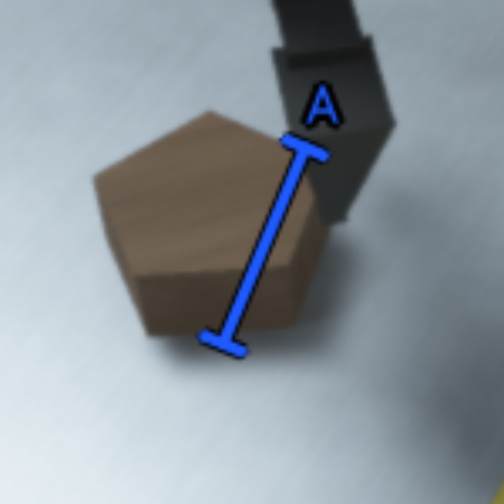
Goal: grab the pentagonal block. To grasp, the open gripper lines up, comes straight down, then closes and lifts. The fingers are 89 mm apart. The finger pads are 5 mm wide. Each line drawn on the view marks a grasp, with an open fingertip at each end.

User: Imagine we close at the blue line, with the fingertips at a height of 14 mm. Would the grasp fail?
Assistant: No
